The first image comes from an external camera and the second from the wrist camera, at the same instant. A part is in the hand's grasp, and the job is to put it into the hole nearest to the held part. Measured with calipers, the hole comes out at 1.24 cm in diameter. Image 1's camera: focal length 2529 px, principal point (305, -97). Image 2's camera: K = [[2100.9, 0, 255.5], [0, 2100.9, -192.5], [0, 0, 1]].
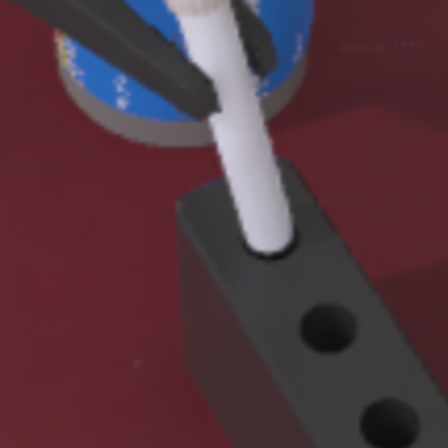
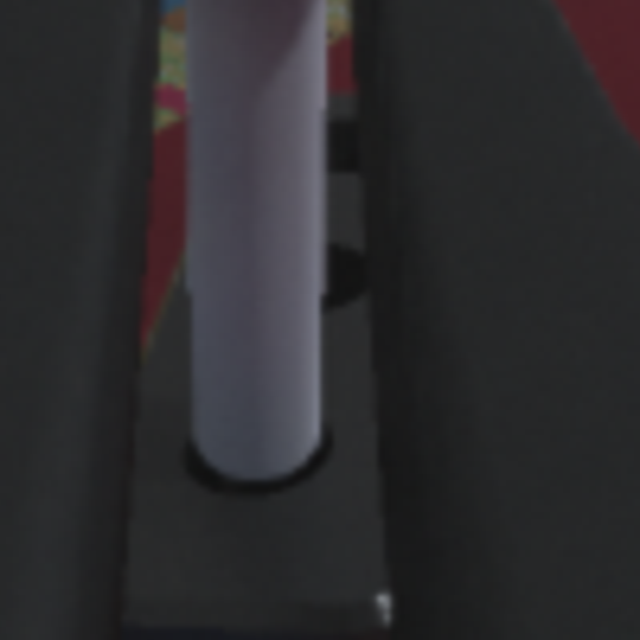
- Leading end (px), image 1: (270, 234)
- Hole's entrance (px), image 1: (270, 237)
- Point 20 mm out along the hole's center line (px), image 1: (270, 181)
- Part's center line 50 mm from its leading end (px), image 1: (226, 86)
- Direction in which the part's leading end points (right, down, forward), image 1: [0.16, 0.68, 0.72]
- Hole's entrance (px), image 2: (257, 448)
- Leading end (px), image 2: (256, 439)
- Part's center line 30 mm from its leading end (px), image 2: (256, 133)
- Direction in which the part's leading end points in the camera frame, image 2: [0.00, 0.90, 0.44]
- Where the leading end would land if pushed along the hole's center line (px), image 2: (257, 448)
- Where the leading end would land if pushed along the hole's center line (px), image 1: (270, 236)
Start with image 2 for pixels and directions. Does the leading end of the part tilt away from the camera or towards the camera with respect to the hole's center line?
Away
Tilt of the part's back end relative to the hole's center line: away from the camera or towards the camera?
Towards
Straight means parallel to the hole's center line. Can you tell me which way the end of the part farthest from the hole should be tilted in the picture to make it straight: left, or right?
Left
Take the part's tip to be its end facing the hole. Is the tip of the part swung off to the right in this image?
No.
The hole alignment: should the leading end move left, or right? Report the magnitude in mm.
0.0 mm
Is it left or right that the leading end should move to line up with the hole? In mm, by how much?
0.0 mm
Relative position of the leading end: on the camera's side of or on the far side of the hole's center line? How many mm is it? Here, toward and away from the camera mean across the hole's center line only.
0.0 mm
